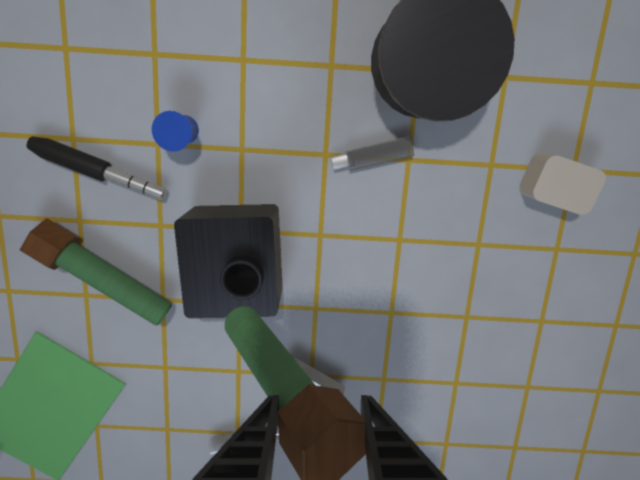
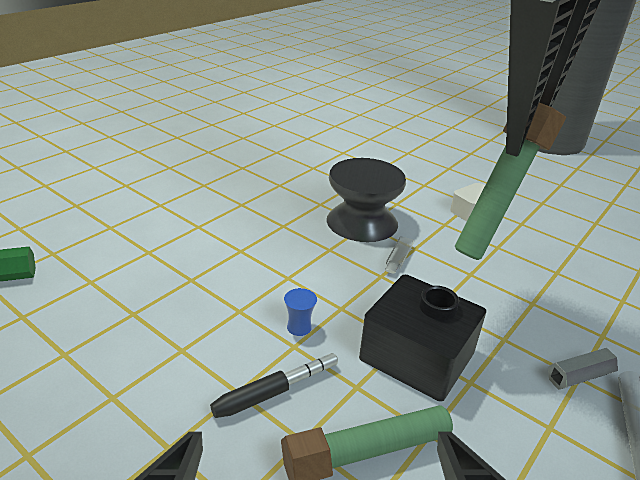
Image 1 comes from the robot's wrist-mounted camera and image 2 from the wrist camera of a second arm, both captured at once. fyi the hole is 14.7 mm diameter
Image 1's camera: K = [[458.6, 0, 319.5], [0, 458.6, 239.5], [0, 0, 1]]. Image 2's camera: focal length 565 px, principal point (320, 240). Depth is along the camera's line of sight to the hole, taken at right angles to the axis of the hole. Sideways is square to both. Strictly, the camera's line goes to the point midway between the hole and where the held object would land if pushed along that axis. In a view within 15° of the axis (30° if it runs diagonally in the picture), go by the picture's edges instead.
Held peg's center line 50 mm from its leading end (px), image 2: (517, 156)
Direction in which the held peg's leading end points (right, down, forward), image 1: [-0.48, -0.33, 0.81]
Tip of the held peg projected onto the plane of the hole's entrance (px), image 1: (250, 294)
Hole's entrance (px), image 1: (241, 280)
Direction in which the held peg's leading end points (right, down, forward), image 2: [-0.40, 0.89, 0.20]
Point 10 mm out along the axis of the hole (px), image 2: (444, 281)
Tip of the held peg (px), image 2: (466, 254)
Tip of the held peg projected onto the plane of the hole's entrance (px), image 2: (455, 298)
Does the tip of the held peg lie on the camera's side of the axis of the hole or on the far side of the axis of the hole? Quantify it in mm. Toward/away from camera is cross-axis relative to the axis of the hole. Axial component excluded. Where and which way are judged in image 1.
Far side, 4.4 mm
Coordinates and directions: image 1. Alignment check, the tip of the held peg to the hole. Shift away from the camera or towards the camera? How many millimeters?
Towards, 4.4 mm
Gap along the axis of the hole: 27.1 mm
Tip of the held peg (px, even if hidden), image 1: (240, 320)
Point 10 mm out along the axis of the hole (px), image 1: (237, 288)
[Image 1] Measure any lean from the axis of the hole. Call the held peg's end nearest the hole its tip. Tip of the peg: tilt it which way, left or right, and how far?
29° to the right
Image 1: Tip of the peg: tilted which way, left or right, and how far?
29° to the left
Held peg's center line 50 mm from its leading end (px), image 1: (296, 398)
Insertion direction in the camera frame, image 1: [0.00, -0.27, 0.96]
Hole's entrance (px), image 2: (440, 296)
